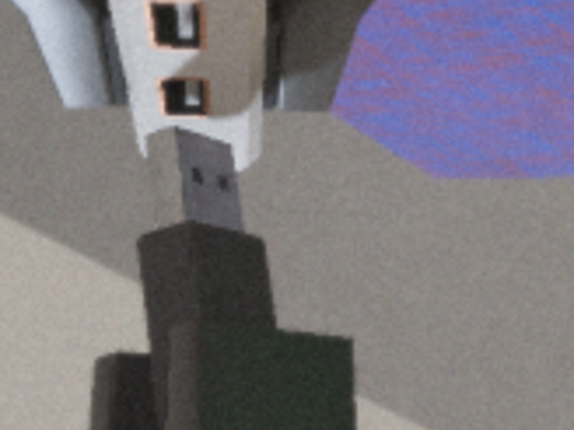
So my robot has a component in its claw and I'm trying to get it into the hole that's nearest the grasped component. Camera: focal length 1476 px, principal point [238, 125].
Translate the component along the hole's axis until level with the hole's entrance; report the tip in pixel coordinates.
[189, 112]

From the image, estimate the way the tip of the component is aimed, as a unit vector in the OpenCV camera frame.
[-0.13, -0.94, 0.32]

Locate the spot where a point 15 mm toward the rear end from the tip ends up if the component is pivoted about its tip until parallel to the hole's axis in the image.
[184, 262]

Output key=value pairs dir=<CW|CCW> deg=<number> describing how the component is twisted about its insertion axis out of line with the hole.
dir=CCW deg=34

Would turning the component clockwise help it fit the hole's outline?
Yes.

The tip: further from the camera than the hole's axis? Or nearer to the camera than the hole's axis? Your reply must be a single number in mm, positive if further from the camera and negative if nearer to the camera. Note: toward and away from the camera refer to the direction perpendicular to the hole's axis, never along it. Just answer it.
5.1

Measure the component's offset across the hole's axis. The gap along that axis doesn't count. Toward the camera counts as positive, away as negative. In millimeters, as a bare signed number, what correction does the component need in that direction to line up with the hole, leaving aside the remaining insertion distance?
5.1

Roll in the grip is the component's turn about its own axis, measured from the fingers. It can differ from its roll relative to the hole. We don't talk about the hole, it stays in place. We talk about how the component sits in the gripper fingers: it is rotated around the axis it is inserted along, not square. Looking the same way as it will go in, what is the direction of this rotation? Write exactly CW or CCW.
CW

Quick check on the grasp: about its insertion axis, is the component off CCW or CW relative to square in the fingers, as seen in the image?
CW

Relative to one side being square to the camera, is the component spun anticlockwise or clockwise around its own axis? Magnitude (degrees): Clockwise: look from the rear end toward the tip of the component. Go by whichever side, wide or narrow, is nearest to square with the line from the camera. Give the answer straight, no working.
34 degrees anticlockwise

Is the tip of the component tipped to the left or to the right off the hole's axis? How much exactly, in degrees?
9 degrees left

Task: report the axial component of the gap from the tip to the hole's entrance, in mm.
3.3

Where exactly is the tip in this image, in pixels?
[188, 138]

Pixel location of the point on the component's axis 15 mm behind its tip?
[204, 261]

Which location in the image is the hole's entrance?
[183, 98]

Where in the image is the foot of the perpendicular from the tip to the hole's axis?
[182, 124]
